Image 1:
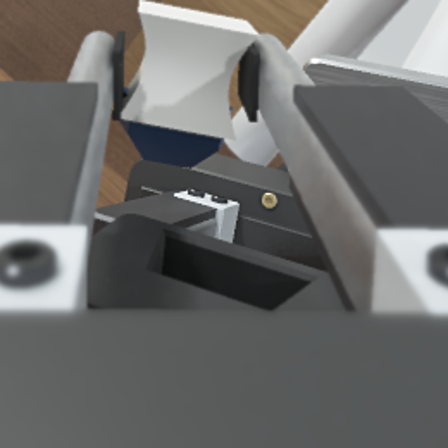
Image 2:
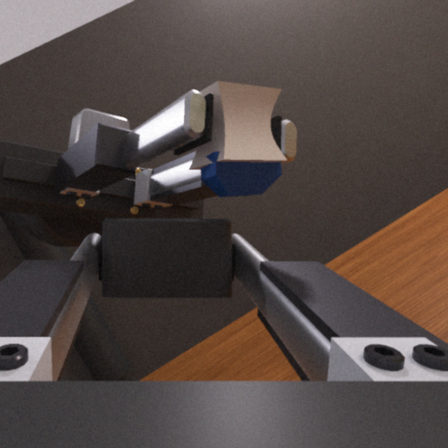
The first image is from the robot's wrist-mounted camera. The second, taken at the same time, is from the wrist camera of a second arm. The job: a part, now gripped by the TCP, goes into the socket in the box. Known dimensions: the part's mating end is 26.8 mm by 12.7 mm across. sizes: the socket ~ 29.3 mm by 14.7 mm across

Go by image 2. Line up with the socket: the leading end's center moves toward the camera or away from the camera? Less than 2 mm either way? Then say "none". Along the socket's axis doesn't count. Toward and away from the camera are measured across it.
Away

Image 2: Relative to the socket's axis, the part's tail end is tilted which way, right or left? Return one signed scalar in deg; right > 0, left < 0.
-4.0

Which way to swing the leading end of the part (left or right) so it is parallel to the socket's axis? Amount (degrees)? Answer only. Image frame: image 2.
Left, 4.0°

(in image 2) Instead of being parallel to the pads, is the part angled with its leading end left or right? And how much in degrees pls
Right, 10.4°

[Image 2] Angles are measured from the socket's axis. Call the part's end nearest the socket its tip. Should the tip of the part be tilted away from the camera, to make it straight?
No

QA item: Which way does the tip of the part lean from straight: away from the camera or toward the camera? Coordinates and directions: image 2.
The tip leans 4.1° away from the camera.

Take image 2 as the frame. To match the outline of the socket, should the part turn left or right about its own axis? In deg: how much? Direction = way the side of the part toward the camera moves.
Left, 26.0°
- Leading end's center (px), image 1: [166, 159]
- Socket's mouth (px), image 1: [222, 269]
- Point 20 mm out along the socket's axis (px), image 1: [235, 163]
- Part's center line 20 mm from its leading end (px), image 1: [184, 74]
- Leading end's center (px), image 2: [239, 195]
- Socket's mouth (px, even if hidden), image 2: [161, 220]
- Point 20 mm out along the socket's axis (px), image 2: [161, 171]
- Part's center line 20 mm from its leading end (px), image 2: [234, 135]
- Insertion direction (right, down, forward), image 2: [0.00, 1.00, -0.08]
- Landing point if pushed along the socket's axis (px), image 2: [239, 214]
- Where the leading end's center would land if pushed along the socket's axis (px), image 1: [163, 185]

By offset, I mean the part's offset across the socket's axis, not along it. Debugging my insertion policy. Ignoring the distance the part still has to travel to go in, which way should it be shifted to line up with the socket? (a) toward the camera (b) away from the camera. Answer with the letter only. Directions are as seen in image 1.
a

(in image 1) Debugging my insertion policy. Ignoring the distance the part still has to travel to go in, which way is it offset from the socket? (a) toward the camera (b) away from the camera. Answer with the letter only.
b
